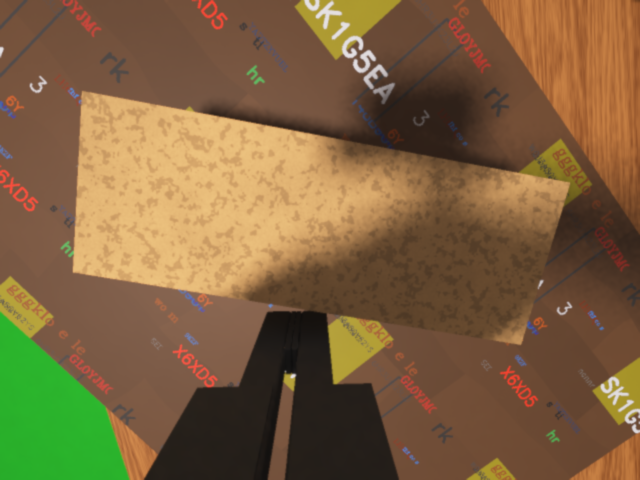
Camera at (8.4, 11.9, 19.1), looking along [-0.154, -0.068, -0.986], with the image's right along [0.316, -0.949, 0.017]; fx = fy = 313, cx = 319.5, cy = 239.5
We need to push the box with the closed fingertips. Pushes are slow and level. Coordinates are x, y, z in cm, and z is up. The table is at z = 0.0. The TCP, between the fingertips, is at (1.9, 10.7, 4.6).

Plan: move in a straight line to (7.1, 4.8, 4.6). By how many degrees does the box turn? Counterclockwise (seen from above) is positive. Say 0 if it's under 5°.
16
